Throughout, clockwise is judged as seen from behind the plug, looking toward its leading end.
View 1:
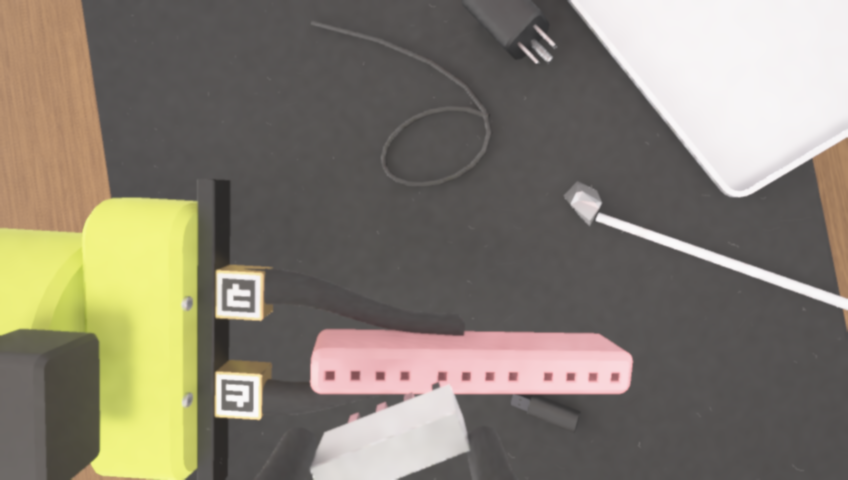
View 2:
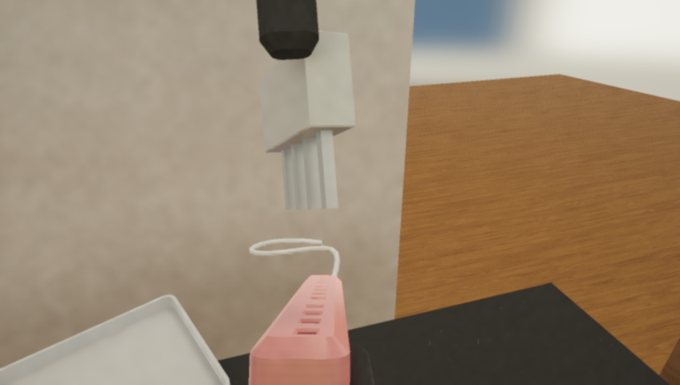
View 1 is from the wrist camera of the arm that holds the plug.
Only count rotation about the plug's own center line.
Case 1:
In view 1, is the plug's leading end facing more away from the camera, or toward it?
away
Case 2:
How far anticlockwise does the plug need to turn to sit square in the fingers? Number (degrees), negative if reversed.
-21
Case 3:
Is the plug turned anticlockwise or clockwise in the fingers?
anticlockwise
